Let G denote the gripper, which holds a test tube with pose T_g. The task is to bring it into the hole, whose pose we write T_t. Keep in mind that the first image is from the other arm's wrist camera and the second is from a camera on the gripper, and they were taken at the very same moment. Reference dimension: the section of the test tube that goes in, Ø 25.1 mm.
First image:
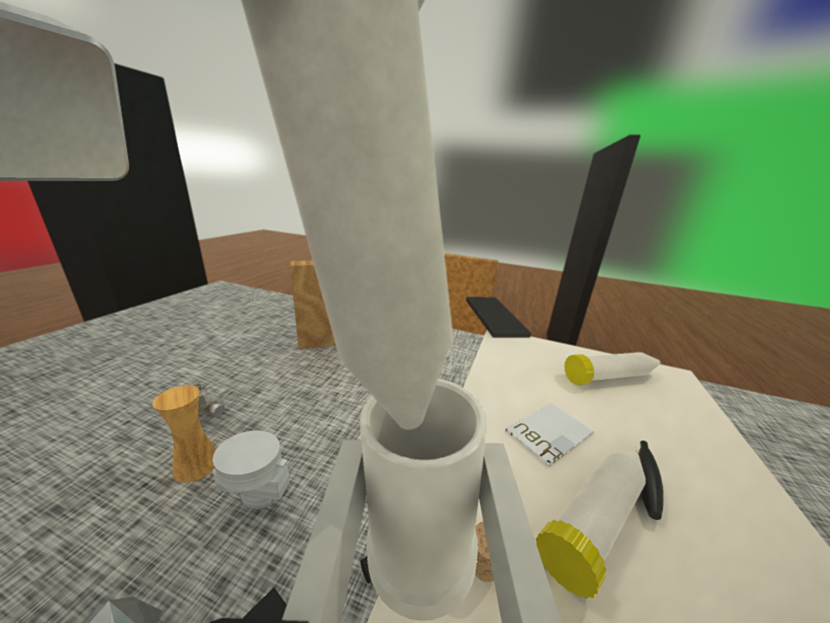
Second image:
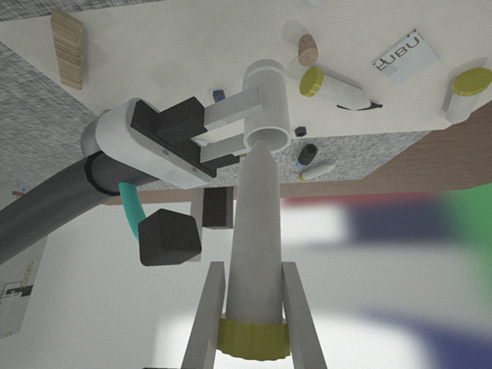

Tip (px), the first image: (410, 420)
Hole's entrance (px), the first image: (423, 413)
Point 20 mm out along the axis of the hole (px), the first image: (423, 346)
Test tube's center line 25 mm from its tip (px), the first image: (394, 331)
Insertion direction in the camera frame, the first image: [0.00, 0.92, 0.39]
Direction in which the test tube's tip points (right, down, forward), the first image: [0.14, 0.91, 0.39]
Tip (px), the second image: (260, 142)
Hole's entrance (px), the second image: (267, 142)
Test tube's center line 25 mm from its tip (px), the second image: (259, 173)
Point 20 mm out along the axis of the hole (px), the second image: (268, 167)
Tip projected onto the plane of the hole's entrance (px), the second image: (260, 141)
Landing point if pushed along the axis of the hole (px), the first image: (410, 424)
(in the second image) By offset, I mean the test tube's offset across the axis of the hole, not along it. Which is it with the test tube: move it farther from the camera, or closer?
Move it farther from the camera, 2 mm.
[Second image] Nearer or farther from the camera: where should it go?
farther
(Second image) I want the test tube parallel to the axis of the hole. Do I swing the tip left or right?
Left
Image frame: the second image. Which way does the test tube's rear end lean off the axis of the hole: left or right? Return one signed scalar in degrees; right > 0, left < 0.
-2.7
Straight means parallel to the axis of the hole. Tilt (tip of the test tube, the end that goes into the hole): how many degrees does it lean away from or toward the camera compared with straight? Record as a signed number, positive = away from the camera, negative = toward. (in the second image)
7.4°
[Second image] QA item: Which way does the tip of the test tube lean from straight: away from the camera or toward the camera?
The tip leans 7.4° away from the camera.
